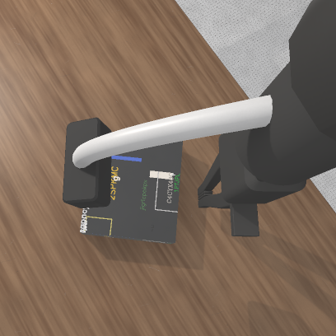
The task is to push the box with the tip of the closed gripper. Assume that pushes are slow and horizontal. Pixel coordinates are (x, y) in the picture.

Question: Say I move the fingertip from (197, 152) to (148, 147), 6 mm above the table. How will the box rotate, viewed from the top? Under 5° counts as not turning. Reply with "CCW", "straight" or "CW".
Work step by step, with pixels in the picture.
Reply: In the picture, it goes mostly left.
The center of mass is at (132, 187).
The push's line passes above the center of mass.
Pushing left, above the center of mass, turns it counterclockwise.
Answer: CCW
